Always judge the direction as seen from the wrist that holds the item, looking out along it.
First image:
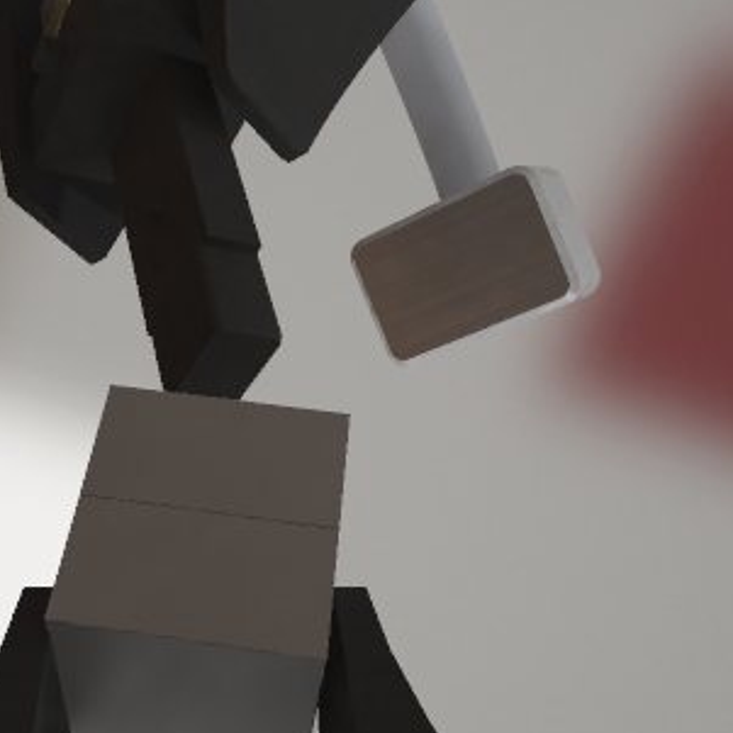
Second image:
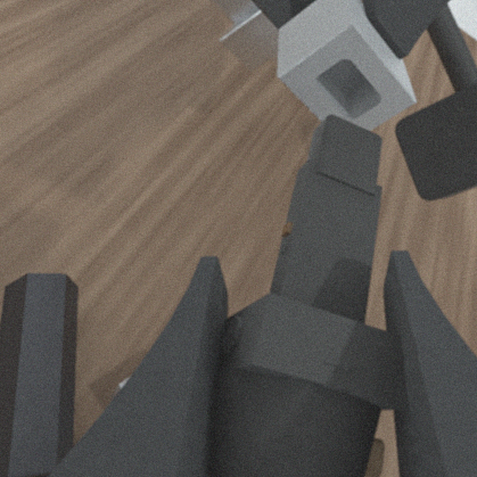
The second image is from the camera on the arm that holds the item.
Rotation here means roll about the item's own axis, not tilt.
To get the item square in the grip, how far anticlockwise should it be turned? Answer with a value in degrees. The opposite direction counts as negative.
25
